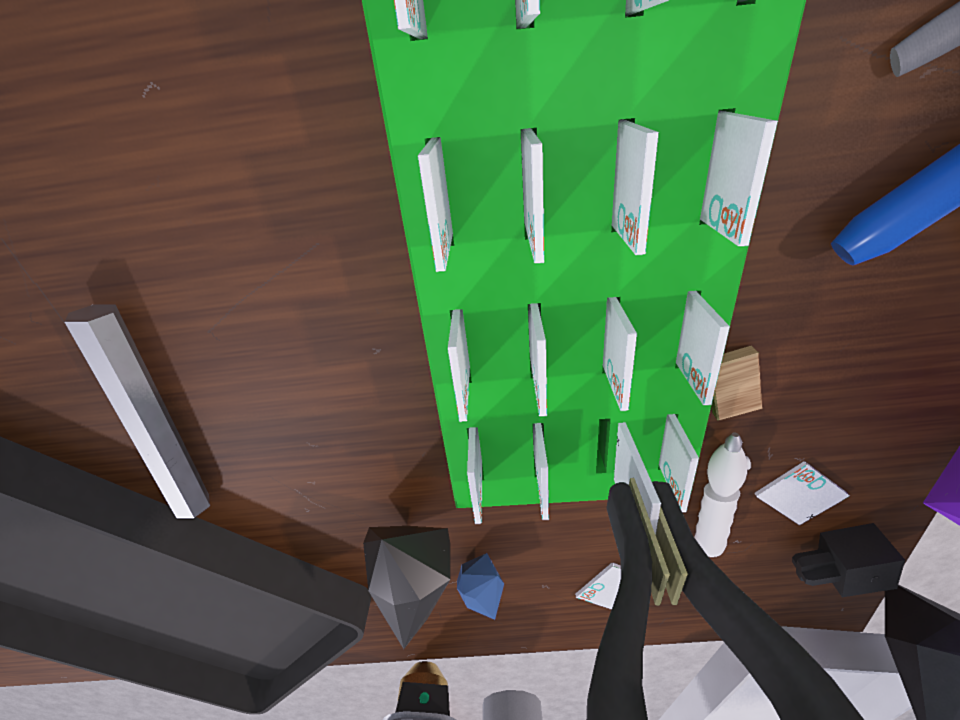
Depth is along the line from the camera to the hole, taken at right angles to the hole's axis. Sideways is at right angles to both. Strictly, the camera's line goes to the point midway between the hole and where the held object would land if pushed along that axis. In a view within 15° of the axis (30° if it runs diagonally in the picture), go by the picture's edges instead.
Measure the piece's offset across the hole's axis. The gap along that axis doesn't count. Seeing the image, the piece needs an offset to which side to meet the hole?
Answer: The left

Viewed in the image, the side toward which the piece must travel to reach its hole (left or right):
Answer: Left

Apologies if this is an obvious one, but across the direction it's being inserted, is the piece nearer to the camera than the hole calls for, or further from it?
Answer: nearer

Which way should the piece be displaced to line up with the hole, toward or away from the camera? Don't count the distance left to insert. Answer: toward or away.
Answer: away

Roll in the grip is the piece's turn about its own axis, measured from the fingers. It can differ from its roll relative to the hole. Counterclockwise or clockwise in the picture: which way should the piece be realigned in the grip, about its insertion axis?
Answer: clockwise

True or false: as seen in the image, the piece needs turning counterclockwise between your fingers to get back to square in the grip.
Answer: False

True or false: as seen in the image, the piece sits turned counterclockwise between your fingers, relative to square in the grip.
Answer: True
